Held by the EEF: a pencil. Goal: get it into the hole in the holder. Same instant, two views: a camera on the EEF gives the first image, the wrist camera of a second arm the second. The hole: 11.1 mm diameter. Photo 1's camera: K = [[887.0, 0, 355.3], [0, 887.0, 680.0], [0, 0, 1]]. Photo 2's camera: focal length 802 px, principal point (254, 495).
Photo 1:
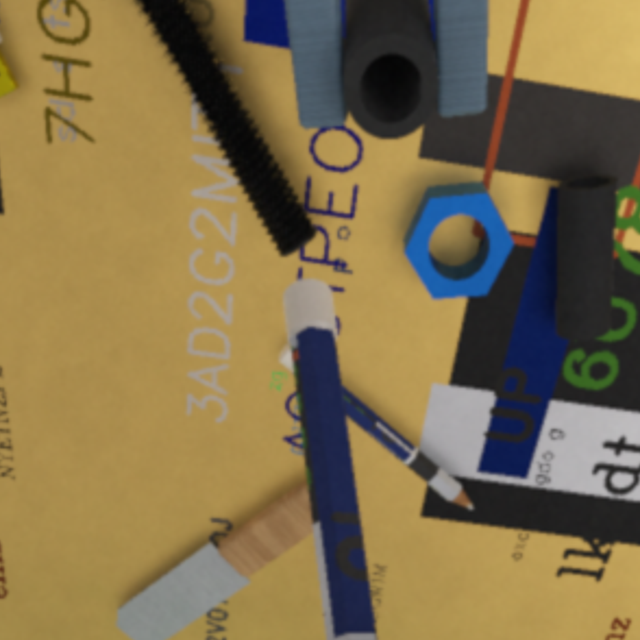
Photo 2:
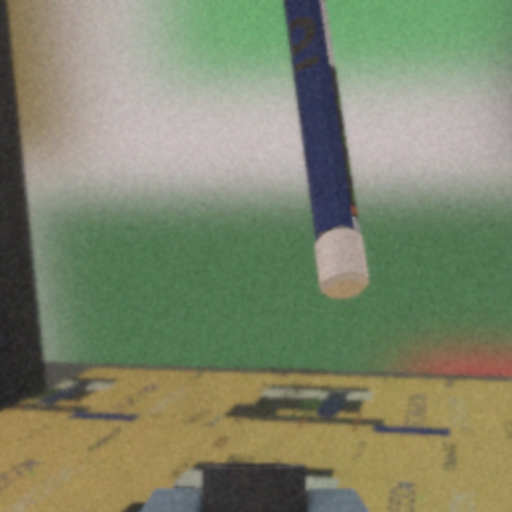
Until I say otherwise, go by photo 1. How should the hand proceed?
Tilt the pencil's rear end 7 degrees left and 19 degrees towards the camera, pivoting on its leading end. Shift the pencil 15 mm right and 20 mm towards the camera. Then guide it straight in.
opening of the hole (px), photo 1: (391, 89)
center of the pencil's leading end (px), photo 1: (306, 291)
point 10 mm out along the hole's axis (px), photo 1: (392, 115)
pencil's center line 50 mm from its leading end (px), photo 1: (341, 554)
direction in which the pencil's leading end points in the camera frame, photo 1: [-0.12, -0.96, 0.27]
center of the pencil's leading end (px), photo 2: (345, 289)
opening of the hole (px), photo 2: (254, 465)
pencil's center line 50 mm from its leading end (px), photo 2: (311, 56)
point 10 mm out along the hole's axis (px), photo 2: (253, 402)
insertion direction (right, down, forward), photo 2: [0.01, 1.00, 0.09]
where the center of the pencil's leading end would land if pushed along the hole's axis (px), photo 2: (344, 459)
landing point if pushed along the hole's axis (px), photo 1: (311, 201)

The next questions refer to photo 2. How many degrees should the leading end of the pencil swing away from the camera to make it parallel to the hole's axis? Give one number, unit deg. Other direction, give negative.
+19

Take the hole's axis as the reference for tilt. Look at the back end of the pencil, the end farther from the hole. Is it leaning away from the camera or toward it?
Away

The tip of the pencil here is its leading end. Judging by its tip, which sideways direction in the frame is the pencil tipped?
Right

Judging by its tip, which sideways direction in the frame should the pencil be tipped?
Left
